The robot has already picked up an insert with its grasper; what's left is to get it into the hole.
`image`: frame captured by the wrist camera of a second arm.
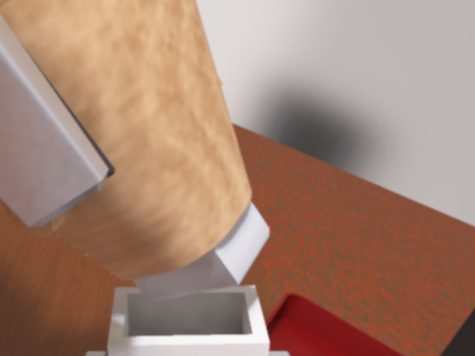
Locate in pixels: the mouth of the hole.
[186, 313]

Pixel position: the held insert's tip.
[209, 269]

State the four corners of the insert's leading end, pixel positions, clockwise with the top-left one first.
[186, 256], [269, 235], [238, 285], [153, 301]

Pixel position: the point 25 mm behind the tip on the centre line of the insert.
[138, 172]

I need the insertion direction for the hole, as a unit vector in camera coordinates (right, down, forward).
[0.00, 0.90, 0.44]

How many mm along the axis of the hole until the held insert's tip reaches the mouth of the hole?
10.7 mm

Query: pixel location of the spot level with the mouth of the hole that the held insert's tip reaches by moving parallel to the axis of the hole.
[208, 313]

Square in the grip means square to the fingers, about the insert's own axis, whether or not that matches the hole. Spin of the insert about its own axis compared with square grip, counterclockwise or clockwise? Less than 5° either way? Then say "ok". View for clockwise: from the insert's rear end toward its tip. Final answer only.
clockwise

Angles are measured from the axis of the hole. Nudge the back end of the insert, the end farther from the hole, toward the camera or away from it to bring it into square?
Toward the camera

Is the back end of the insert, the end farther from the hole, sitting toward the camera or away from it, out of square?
Away from it

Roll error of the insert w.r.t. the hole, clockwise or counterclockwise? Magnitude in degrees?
35° clockwise

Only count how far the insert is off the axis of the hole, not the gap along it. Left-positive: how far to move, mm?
4.7 mm

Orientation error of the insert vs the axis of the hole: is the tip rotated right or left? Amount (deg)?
34° right

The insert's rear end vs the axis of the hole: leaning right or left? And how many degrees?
34° left
